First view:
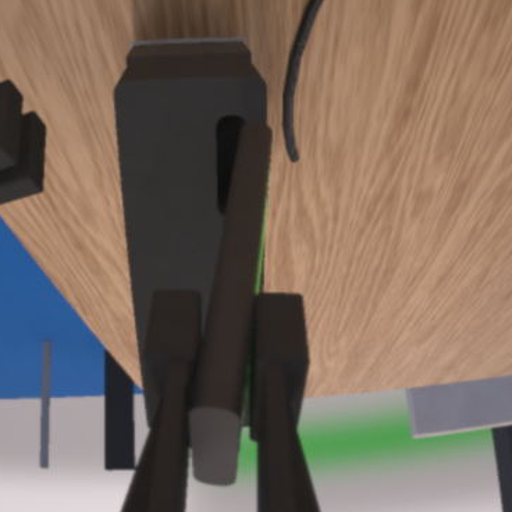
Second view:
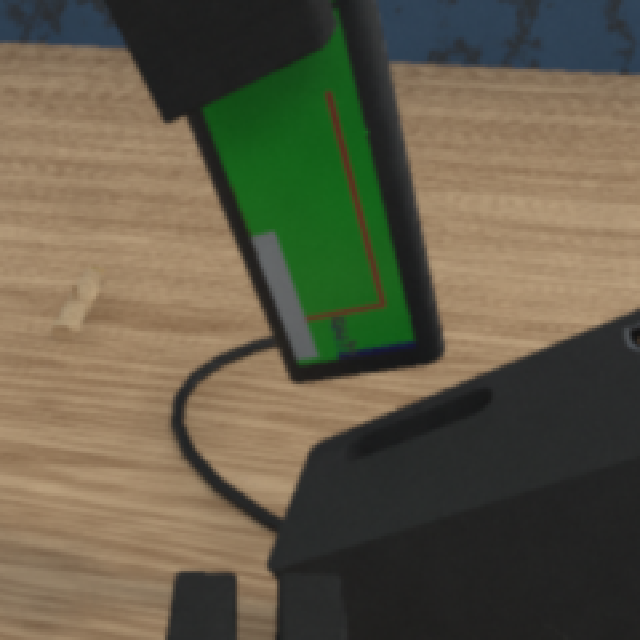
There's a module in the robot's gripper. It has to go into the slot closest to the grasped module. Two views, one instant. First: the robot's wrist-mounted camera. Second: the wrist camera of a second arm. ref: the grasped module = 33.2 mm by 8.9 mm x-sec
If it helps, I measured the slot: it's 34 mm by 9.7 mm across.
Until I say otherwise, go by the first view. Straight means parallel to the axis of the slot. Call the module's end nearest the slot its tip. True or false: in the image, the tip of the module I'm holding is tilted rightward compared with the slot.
True

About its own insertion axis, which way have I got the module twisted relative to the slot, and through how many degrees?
Clockwise, through 2 degrees.

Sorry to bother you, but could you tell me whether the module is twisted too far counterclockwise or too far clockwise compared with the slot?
Clockwise

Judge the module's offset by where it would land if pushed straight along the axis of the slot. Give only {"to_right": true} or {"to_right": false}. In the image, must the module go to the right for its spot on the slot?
{"to_right": false}

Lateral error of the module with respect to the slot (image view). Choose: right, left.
Right

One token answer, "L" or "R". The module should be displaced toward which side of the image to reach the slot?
L

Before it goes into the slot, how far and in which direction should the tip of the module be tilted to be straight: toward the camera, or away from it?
14° away from the camera

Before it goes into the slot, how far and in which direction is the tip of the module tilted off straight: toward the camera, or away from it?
14° toward the camera

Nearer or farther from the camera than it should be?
nearer

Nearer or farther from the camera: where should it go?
farther
